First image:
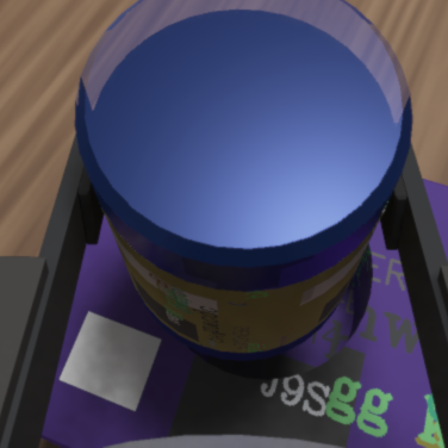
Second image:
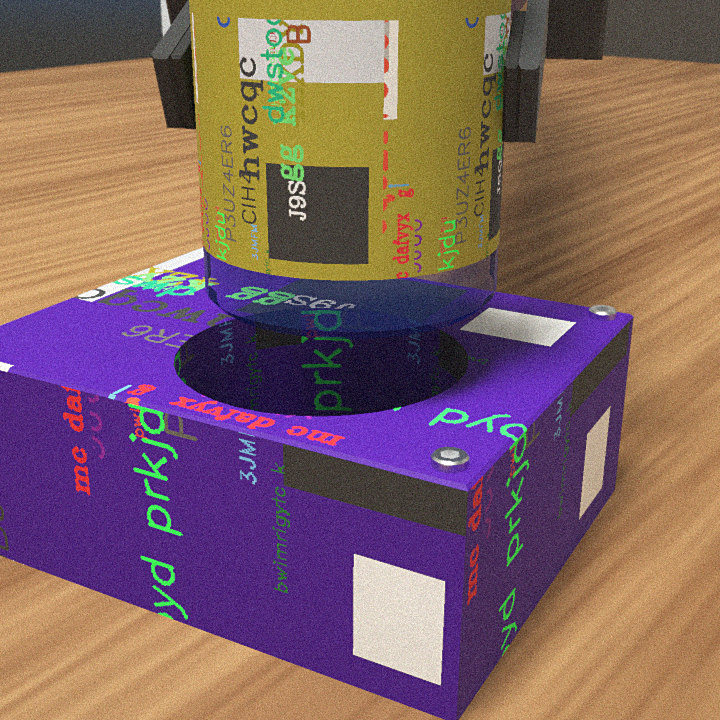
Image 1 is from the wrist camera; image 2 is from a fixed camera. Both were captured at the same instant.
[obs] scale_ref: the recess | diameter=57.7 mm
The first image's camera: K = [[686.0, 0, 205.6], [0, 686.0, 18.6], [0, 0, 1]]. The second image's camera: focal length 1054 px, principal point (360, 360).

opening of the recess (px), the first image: (261, 257)
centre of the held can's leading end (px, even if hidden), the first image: (239, 240)
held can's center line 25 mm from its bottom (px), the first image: (240, 201)
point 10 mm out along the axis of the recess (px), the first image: (262, 244)
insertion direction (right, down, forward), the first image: [0.04, 0.59, 0.81]
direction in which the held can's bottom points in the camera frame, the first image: [0.03, 0.59, 0.81]
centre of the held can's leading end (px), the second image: (351, 292)
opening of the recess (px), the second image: (321, 355)
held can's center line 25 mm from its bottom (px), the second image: (350, 161)
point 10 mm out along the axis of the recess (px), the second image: (321, 307)
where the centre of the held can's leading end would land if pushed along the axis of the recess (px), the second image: (350, 357)
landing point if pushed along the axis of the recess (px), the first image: (239, 256)

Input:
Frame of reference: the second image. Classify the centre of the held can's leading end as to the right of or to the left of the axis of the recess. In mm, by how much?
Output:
right, 5.7 mm

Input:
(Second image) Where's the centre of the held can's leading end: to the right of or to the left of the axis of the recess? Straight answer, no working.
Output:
right

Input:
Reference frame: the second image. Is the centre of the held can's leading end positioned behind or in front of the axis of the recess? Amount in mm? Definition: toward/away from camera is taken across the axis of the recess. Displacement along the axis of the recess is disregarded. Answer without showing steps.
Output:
in front, 1.2 mm

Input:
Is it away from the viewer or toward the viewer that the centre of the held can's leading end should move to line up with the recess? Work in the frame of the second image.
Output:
away

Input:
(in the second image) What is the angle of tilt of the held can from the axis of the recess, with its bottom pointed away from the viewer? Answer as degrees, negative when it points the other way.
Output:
0

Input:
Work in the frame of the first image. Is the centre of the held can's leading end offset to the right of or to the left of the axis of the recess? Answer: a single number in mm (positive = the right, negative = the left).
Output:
-5.8
